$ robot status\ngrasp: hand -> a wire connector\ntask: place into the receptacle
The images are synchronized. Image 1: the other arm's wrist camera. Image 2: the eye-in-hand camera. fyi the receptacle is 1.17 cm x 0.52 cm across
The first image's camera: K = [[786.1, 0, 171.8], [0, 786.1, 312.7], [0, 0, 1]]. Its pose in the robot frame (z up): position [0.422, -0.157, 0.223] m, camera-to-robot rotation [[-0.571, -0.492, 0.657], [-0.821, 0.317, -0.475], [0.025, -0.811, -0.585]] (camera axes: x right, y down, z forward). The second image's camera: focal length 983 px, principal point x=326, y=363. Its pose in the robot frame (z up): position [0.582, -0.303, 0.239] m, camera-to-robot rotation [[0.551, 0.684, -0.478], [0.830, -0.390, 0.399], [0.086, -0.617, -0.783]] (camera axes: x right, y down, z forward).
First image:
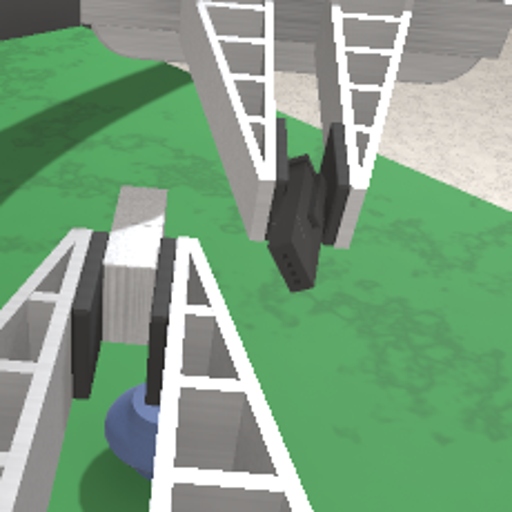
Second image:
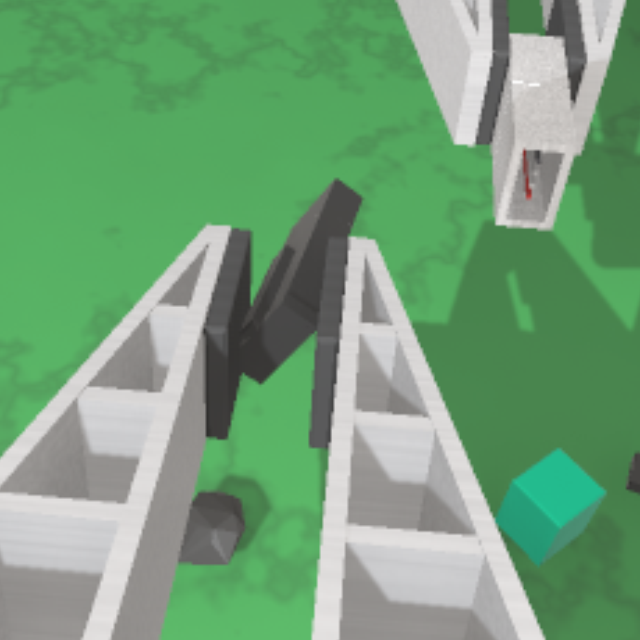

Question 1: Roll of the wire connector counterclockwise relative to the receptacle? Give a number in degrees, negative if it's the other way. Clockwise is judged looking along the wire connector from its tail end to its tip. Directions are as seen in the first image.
-31
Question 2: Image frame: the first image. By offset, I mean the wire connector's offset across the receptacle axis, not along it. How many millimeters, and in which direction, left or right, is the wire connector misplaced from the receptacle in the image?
25.8 mm, right
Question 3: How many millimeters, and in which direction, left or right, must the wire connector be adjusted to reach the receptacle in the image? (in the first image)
25.8 mm, left
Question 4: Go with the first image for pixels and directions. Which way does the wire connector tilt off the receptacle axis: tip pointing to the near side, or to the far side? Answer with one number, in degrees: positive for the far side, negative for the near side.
+7
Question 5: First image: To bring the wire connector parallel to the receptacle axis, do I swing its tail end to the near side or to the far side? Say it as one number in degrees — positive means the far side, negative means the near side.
+7
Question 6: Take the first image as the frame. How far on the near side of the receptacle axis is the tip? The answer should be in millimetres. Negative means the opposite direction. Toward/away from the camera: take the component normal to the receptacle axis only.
-9.0
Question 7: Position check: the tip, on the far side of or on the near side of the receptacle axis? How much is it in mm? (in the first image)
far side, 9.0 mm
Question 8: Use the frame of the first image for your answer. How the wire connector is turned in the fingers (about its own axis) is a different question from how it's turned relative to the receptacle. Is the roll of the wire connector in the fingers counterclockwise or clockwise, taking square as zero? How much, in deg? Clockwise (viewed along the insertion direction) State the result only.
clockwise, 31°
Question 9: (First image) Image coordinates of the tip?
x=290, y=269
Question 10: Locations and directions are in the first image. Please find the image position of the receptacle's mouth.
x=142, y=224
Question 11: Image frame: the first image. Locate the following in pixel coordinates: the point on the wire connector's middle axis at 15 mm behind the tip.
x=300, y=219
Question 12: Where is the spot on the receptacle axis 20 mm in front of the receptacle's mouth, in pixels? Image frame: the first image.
x=151, y=172
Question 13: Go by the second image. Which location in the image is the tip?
x=327, y=212
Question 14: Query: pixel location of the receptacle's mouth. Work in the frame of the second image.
x=534, y=187
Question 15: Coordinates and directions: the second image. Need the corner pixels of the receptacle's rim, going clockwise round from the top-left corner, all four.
x=523, y=149, x=564, y=152, x=544, y=222, x=505, y=219
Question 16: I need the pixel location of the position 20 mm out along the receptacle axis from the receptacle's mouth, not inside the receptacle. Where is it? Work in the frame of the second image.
x=543, y=300
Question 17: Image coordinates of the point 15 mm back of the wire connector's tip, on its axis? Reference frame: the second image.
x=299, y=279
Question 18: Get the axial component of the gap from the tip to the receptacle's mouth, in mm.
0.7 mm
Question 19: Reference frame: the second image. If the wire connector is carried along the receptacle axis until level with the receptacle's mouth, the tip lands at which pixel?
x=327, y=208
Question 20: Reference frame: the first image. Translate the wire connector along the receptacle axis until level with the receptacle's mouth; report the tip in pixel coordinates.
x=291, y=271
